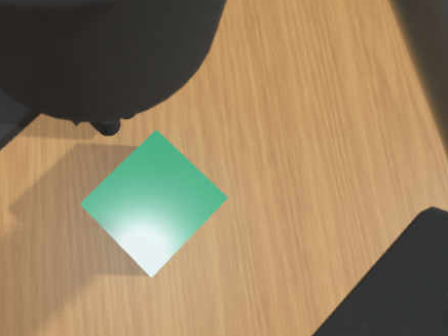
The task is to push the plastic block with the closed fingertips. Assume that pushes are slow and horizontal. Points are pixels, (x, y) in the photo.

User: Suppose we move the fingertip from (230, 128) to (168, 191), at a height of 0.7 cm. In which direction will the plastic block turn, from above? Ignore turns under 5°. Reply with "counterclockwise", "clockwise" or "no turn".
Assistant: no turn
